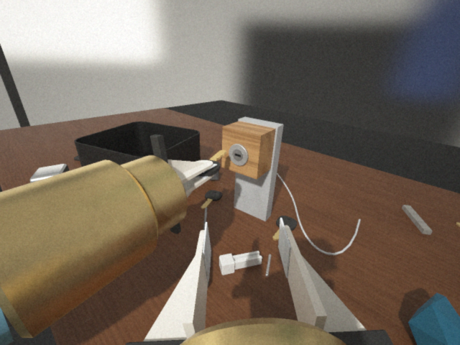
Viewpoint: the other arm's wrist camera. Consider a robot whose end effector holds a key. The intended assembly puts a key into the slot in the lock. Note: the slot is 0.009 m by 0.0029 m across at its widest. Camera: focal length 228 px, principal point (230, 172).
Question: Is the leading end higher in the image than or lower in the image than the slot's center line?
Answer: higher

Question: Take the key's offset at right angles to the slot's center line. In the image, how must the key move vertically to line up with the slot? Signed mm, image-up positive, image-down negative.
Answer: -11.1 mm

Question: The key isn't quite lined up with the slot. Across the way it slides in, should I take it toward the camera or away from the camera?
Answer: toward

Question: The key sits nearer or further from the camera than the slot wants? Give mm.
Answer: Further, 3.0 mm.

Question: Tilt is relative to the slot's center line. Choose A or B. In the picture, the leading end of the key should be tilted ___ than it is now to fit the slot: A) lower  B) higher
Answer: A

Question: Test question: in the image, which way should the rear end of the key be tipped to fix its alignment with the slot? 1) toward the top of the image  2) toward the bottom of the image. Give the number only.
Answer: 1

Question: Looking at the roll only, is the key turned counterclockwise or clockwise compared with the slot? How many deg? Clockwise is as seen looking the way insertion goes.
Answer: Hard to tell from this view: somewhere between 22 deg clockwise and 19 deg counterclockwise. I'd look again from closer, or from another side.

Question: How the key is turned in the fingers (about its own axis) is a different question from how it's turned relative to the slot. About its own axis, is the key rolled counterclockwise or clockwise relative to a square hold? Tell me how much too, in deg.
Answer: Can't tell exactly from this view: somewhere between 35 deg clockwise and 6 deg counterclockwise. A closer look or another angle would help.
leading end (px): (224, 151)
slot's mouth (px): (237, 155)
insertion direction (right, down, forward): [0.58, -0.35, 0.73]
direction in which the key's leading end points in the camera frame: [0.45, -0.48, 0.76]
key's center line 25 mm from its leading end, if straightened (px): (210, 157)
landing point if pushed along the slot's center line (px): (231, 147)
